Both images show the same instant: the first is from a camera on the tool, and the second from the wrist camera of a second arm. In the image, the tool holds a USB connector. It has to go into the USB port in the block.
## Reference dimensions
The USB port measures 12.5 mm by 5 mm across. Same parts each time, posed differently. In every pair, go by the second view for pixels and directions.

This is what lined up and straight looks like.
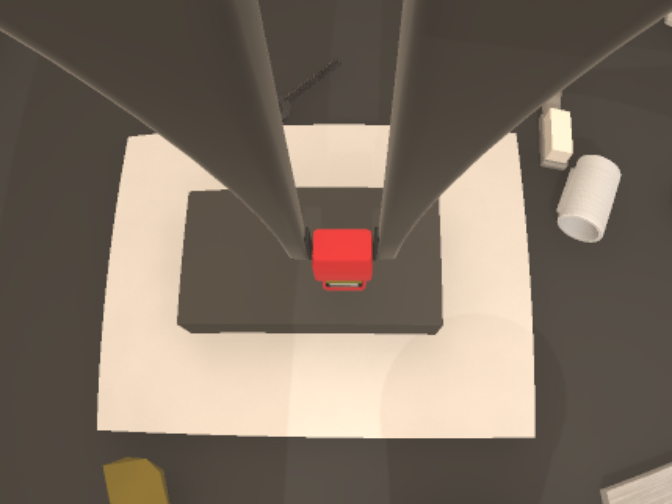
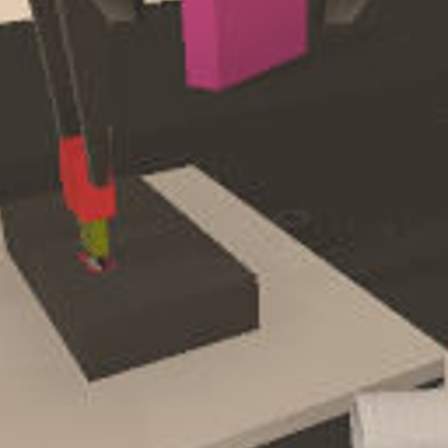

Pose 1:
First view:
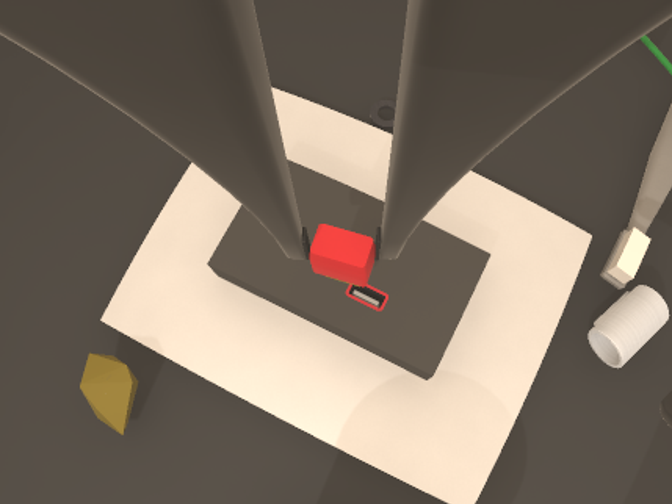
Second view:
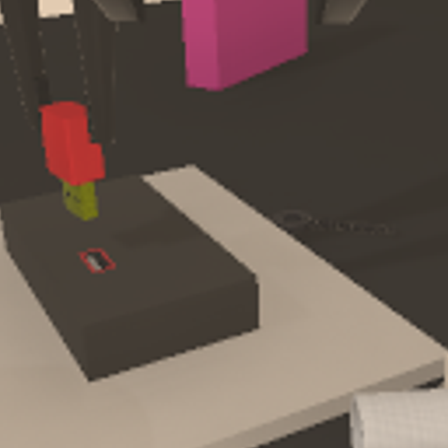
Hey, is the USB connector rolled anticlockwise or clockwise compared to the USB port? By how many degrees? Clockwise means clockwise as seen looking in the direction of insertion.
9 deg anticlockwise
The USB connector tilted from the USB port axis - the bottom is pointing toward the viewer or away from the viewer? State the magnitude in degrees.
0 deg
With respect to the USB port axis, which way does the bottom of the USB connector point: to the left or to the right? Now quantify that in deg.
1 deg right
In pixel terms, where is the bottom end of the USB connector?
(81, 212)

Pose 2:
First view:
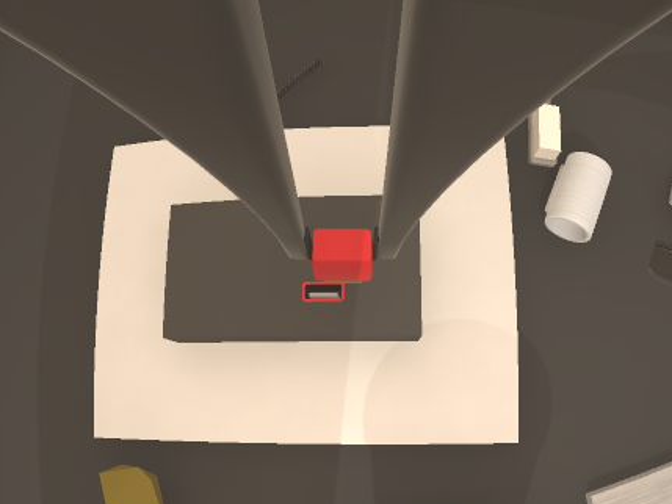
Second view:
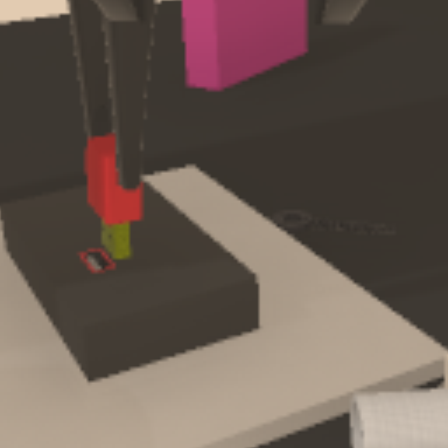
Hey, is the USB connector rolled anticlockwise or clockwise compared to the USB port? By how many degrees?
0 deg
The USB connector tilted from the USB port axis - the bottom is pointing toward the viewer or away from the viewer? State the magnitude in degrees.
1 deg away
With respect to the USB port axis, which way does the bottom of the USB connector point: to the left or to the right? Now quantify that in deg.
4 deg left
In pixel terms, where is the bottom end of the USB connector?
(116, 250)

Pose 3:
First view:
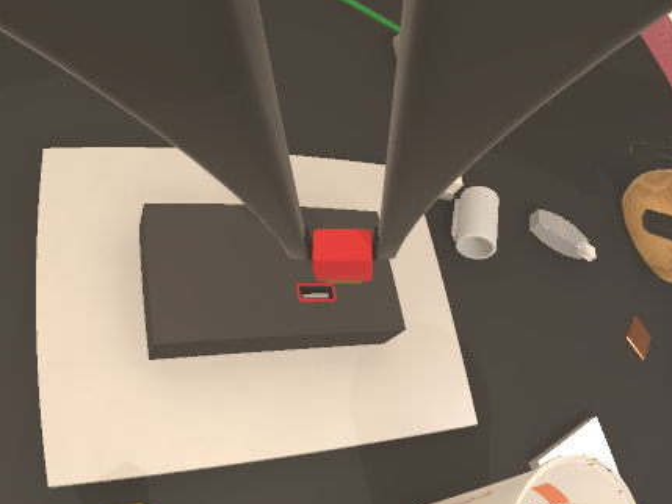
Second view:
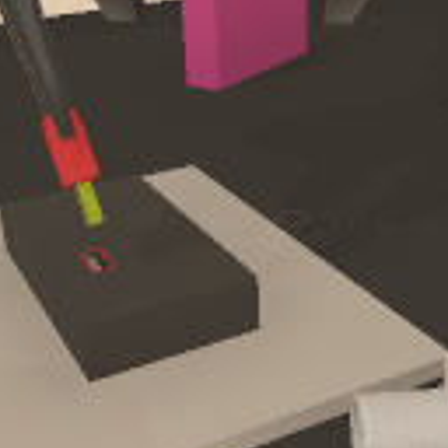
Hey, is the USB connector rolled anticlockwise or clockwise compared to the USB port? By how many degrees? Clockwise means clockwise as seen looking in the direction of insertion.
11 deg clockwise
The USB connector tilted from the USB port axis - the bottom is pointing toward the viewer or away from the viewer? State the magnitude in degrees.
25 deg toward
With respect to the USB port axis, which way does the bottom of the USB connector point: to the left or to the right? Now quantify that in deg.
12 deg right
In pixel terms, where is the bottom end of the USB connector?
(96, 224)
